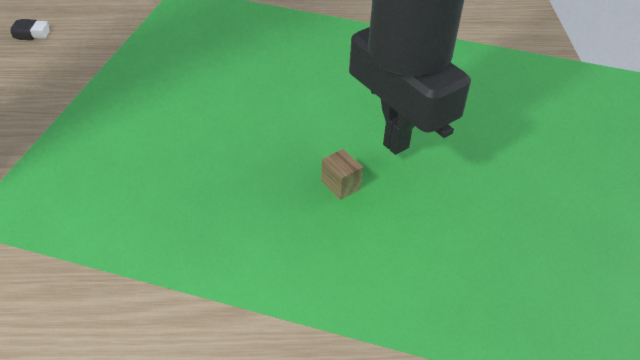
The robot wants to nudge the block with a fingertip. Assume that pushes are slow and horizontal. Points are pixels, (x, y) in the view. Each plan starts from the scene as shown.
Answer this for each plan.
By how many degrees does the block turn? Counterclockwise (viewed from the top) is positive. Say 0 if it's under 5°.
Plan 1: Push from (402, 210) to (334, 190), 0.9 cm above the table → -31
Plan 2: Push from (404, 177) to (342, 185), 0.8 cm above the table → -34
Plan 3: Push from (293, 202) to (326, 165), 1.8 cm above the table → -17
